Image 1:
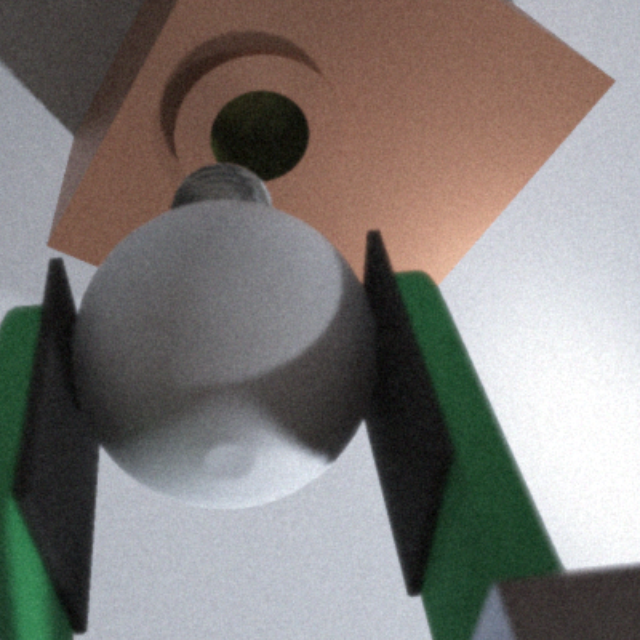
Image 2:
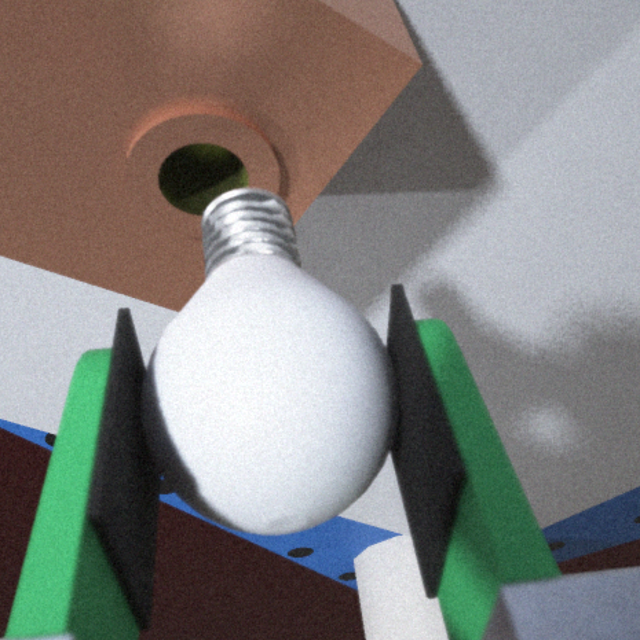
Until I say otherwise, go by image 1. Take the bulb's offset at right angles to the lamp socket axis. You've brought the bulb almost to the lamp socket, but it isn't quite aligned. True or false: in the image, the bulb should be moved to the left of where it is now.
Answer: False
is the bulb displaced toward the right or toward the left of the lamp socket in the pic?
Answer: toward the left
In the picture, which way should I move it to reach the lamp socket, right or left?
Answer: right
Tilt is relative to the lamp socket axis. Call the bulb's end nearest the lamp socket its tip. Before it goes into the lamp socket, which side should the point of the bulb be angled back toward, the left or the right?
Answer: It should be angled back toward the left.
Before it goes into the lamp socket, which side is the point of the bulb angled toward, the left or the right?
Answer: It's angled toward the right.
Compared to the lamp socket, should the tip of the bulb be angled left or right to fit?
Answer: Left.
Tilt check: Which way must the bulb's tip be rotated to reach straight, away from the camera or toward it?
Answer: The tip must be rotated 3° toward the camera.
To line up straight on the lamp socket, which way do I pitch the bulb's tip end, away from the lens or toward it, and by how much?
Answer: Toward the lens, 3°
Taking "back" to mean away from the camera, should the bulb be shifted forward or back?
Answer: forward
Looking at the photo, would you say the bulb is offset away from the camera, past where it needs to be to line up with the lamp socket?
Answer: Yes
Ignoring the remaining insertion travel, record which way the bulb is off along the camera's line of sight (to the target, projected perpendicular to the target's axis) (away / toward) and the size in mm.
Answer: Away, 2.4 mm
